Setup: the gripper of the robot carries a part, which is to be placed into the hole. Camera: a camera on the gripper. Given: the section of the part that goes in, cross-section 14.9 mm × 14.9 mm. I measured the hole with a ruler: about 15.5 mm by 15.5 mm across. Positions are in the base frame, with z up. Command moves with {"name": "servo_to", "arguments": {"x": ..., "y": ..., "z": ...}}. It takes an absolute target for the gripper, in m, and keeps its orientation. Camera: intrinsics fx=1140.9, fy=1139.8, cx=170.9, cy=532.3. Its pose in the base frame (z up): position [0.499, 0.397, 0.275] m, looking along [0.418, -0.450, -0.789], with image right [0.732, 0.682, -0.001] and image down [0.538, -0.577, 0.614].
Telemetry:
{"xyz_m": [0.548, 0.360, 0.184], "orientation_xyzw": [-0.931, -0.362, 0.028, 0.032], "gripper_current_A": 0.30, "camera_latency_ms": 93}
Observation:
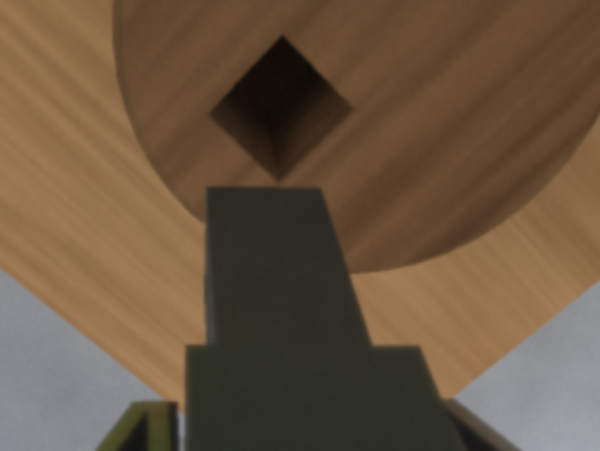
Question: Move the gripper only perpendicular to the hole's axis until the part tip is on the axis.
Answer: {"name": "servo_to", "arguments": {"x": 0.546, "y": 0.369, "z": 0.184}}
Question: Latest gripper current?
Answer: 0.30 A
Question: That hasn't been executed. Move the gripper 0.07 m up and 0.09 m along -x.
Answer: {"name": "servo_to", "arguments": {"x": 0.458, "y": 0.360, "z": 0.254}}
